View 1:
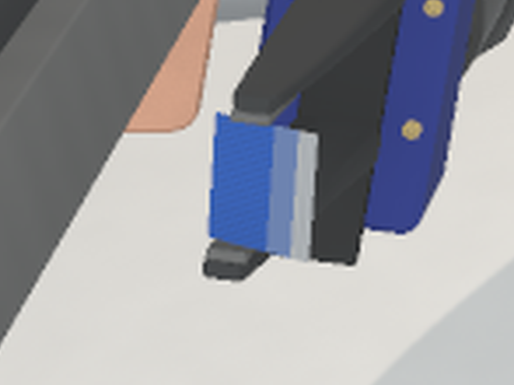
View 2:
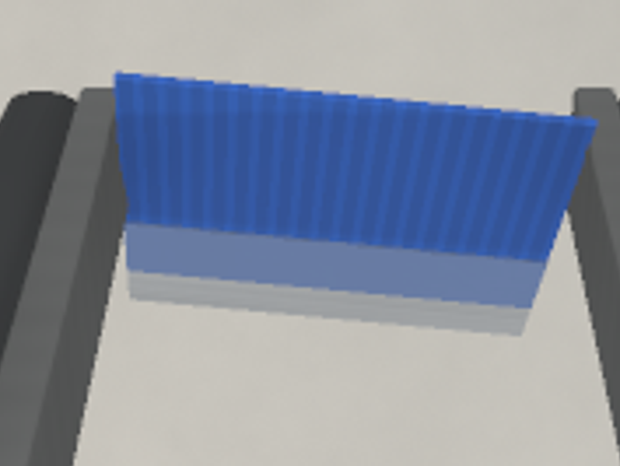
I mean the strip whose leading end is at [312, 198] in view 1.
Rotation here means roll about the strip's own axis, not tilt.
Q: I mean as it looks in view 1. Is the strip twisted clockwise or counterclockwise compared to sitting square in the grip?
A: Counterclockwise
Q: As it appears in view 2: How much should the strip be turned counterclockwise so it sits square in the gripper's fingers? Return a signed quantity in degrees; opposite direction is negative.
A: 4
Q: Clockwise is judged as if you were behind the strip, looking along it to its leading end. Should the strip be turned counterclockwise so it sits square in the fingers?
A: Yes
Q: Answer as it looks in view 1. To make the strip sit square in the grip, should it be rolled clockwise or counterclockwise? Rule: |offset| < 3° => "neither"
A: Clockwise
